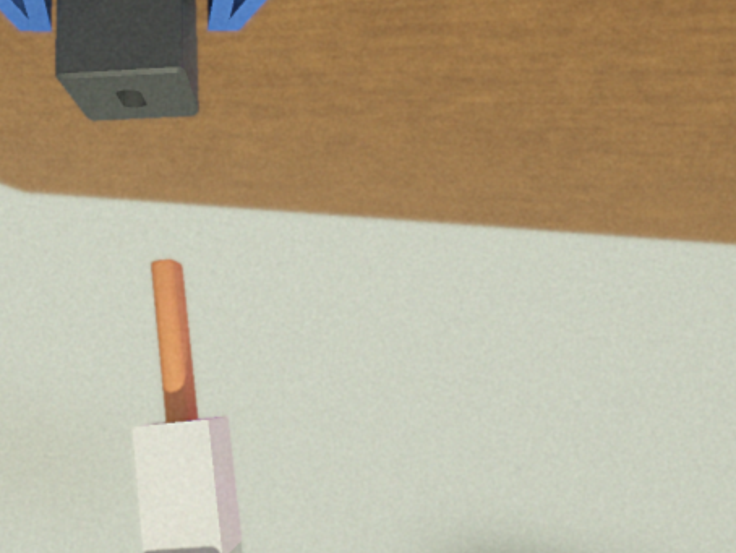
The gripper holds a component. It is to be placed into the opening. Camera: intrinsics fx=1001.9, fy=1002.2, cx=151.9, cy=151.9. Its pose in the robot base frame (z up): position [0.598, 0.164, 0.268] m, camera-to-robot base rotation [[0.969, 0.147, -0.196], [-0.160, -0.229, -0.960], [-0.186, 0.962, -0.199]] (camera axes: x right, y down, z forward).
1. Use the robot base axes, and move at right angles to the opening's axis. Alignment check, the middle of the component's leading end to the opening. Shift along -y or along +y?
-y
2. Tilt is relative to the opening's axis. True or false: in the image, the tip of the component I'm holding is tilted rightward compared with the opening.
False
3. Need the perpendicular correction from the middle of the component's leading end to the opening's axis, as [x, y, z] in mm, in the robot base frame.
[-3.4, -1.8, 0.7]
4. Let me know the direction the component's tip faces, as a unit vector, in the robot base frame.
[-0.28, 0.00, -0.96]
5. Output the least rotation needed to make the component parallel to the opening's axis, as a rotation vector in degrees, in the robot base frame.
[0, -5, 0]
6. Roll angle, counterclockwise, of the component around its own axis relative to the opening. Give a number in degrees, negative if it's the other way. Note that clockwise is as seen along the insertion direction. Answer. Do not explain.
6
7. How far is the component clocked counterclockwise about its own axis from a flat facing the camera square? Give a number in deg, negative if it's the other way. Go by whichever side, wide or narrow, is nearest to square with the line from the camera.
12
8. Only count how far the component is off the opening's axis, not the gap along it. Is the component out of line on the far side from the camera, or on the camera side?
On the camera side, 2 mm.
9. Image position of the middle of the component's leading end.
(166, 263)
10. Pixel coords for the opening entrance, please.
(131, 98)
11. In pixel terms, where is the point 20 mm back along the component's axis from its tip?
(189, 494)
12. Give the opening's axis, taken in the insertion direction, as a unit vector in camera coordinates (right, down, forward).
[-0.01, -0.97, 0.23]
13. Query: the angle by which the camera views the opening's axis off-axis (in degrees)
73°
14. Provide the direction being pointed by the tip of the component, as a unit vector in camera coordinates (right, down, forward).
[-0.10, -0.96, 0.25]
